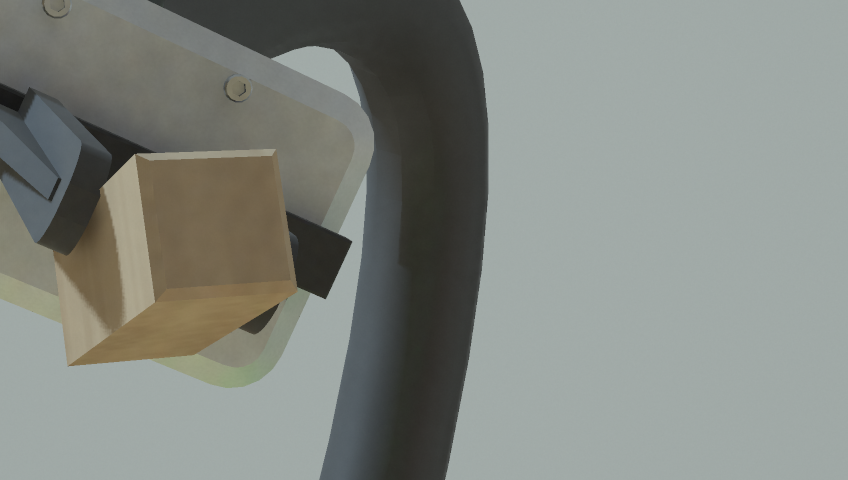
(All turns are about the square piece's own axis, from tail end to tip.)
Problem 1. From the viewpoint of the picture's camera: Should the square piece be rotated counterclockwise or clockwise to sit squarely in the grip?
Clockwise
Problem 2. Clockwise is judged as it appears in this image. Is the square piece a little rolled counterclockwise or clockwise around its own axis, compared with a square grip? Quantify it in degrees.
Counterclockwise, 27 degrees
